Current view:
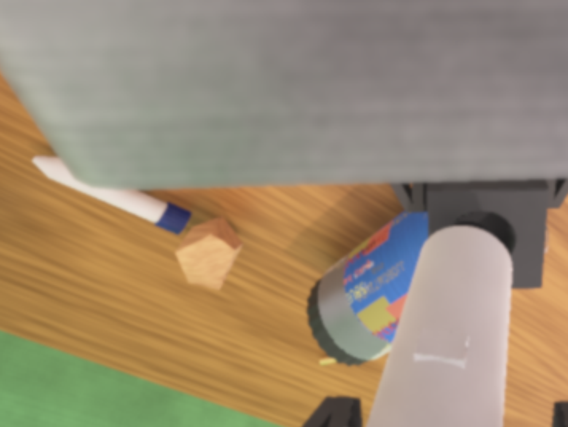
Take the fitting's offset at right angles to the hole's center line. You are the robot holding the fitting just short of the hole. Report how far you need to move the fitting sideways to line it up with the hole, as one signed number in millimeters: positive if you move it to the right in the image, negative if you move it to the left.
+2.4 mm
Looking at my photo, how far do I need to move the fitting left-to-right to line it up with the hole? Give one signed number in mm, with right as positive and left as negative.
+2.4 mm
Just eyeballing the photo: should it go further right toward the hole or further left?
It should go further right.
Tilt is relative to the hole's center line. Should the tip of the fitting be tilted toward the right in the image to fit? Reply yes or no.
no
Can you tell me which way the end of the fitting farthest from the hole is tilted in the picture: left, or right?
Left
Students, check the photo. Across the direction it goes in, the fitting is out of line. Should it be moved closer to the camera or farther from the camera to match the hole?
Farther
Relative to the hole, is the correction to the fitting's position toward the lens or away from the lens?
Away from the lens
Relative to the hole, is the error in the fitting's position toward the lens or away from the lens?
Toward the lens
